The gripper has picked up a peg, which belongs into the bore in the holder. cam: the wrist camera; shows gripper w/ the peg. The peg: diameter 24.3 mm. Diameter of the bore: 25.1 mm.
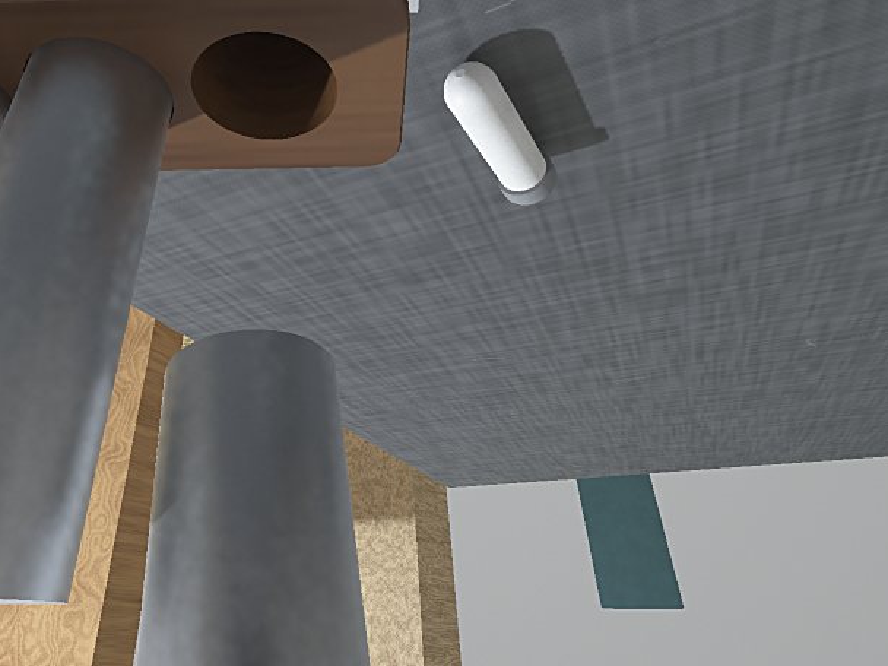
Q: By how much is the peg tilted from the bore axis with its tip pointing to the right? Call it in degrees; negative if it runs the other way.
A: -5

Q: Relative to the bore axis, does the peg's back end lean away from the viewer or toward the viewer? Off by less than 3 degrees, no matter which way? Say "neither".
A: toward

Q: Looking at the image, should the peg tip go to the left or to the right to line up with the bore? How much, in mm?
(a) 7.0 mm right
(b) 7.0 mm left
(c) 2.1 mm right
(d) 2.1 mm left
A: d

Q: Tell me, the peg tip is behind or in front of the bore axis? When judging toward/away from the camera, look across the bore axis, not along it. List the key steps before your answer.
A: Tip at (251, 377), bore at (264, 91)
Gap along the axis ≈ 47.0 mm
Pushed straight in, it lands at (272, 131)
Its miss has a component of 39.4 px away from the viewer
Scale that way ≈ 3.91 px/mm
Offset = 39.4 / 3.91 = 10.1 mm
So: behind
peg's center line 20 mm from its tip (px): (253, 524)
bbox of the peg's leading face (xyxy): [164, 329, 335, 416]
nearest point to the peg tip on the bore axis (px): (239, 350)
